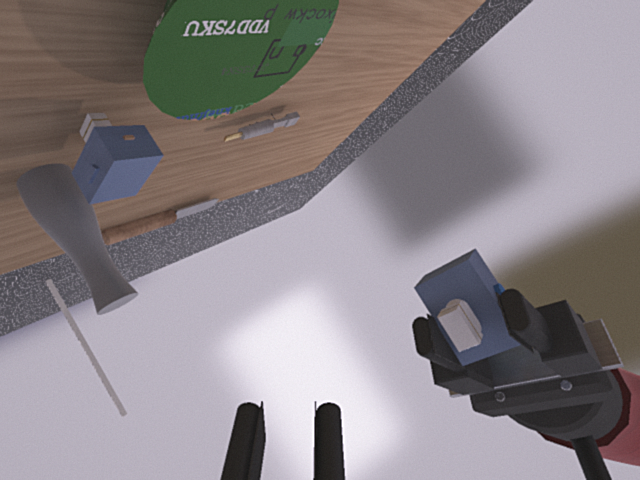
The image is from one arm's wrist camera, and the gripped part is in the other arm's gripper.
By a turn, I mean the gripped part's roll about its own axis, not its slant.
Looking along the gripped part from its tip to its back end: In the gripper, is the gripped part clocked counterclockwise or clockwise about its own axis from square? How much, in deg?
counterclockwise, 7°
